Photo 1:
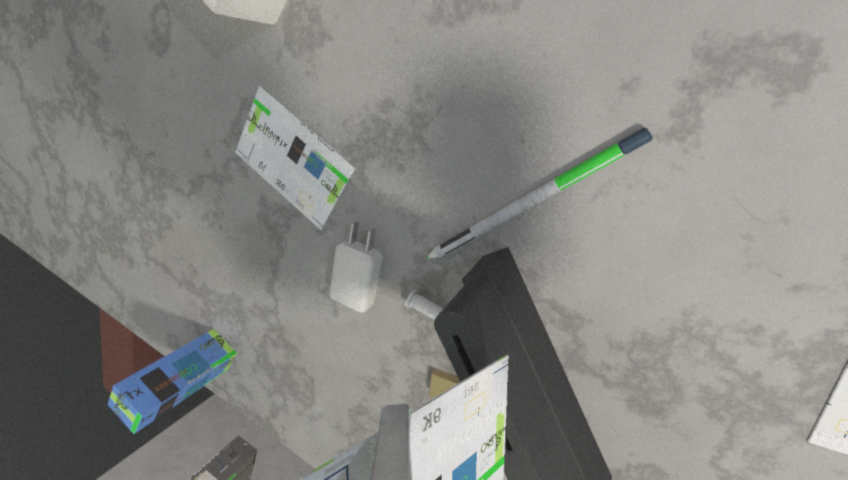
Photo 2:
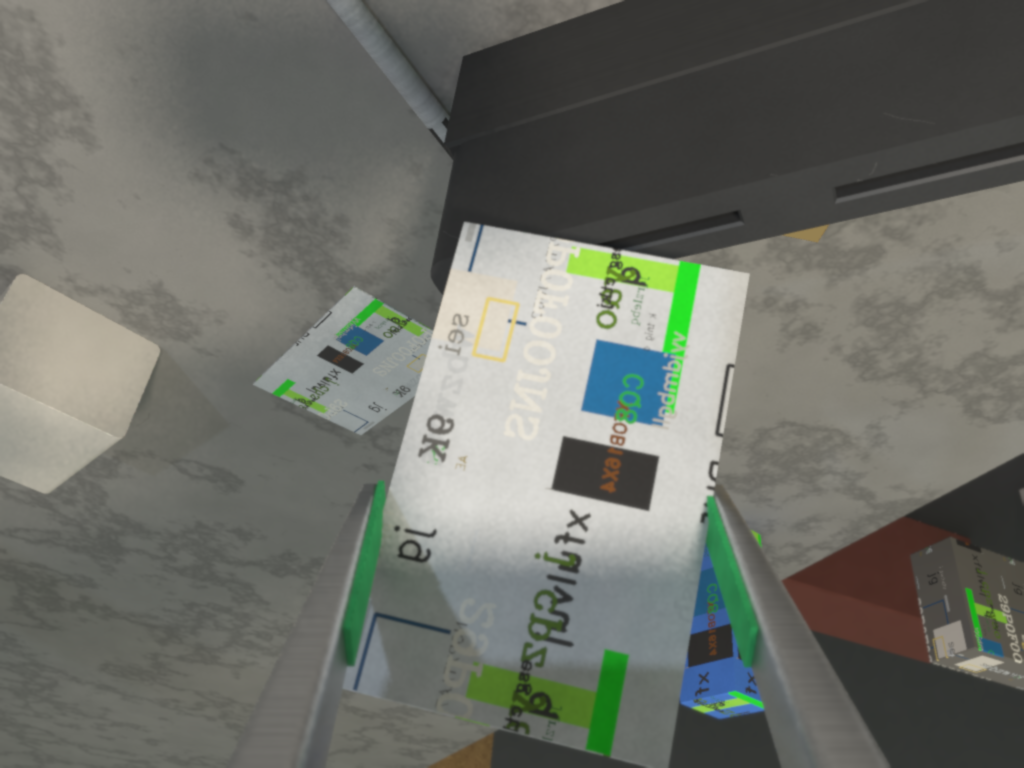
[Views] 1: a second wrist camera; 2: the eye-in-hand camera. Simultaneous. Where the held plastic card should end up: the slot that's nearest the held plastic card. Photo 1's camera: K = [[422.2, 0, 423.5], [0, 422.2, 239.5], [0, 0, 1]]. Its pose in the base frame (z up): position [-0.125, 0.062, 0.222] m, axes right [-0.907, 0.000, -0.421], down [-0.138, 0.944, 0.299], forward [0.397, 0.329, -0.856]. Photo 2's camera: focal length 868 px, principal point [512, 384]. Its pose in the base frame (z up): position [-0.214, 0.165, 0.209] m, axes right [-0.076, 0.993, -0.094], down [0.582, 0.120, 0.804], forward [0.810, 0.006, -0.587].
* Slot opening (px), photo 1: [482, 395]
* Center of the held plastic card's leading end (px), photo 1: [504, 421]
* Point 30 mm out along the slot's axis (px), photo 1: [456, 446]
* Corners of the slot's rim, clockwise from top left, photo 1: [451, 337], [457, 335], [512, 451], [506, 451]
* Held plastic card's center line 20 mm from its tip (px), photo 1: [473, 446]
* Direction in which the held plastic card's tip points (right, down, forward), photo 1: [0.68, -0.13, 0.72]
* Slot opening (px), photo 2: [602, 250]
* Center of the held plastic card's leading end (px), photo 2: [604, 247]
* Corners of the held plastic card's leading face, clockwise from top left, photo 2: [471, 222], [742, 271], [741, 273], [472, 224]
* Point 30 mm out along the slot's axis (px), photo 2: [597, 364]
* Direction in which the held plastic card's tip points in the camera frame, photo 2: [0.23, -0.93, 0.30]
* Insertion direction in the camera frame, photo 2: [0.09, -0.80, 0.59]
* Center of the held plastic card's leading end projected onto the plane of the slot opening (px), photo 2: [606, 202]
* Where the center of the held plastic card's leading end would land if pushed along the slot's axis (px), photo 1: [512, 401]
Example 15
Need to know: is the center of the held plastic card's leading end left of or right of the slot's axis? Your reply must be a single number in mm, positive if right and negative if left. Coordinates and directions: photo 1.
+11.9
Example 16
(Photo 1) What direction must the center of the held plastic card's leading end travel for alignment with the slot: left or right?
Left
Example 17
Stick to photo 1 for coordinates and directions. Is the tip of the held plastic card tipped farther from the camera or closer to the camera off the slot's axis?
Farther
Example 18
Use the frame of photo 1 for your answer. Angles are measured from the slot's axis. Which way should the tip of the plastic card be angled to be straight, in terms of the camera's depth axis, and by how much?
Toward the camera, 2°
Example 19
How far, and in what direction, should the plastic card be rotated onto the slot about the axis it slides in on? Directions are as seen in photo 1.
23 degrees counterclockwise
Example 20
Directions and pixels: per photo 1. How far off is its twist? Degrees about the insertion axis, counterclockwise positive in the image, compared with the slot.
-23
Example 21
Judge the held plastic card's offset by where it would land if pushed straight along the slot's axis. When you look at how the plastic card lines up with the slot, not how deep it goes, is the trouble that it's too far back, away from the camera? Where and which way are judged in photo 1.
No
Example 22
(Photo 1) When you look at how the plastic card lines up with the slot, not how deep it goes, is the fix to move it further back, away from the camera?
Yes
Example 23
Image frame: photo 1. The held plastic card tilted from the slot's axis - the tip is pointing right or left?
Right
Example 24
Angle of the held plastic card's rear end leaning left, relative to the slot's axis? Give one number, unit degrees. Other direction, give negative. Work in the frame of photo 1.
+20
